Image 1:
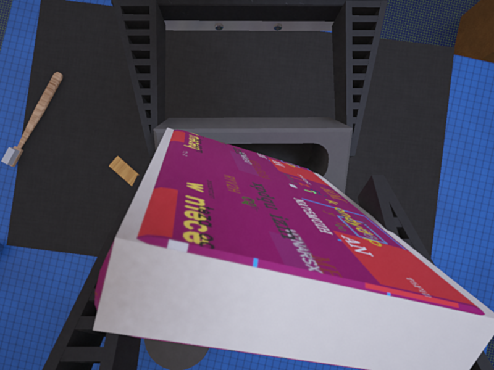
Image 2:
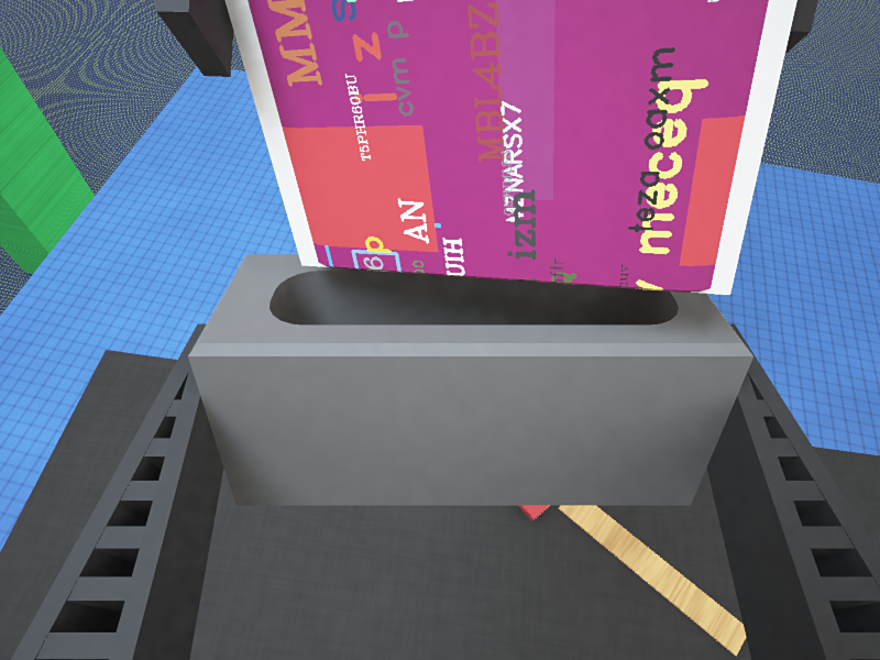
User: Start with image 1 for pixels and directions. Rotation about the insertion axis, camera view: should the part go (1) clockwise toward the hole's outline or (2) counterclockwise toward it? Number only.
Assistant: 2

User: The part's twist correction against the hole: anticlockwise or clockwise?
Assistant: The twist correction is anticlockwise.

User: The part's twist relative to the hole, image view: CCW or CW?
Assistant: CW

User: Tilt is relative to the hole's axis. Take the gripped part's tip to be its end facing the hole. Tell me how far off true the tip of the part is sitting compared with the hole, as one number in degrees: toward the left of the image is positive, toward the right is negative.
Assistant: 7°

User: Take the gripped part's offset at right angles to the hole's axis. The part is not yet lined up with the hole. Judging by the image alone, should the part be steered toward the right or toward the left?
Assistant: Toward the right

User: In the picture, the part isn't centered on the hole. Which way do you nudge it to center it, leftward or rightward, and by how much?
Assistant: Rightward, 5.0 mm

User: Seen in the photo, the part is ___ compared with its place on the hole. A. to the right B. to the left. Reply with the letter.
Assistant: B

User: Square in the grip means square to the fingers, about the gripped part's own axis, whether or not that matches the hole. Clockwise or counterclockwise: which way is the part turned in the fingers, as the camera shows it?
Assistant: clockwise
